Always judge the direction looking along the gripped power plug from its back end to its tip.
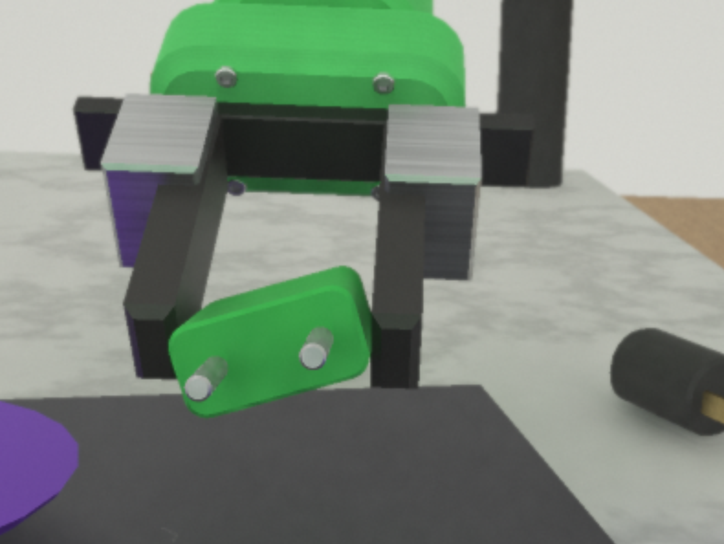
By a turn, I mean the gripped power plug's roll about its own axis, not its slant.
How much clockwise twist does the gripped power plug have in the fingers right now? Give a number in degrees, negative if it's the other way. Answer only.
+17.9
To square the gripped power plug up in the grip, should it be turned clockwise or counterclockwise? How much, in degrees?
17.9 degrees counterclockwise
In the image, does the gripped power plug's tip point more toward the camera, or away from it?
Toward
